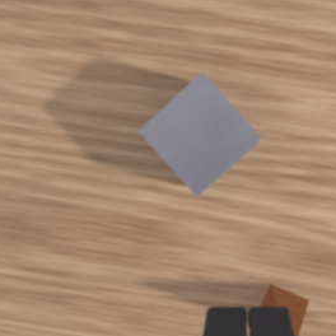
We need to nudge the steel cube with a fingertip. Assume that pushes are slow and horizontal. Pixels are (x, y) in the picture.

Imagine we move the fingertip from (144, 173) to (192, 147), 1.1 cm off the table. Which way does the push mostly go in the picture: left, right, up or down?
right

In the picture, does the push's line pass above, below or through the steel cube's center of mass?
Through it

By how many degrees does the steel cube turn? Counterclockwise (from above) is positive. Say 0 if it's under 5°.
0
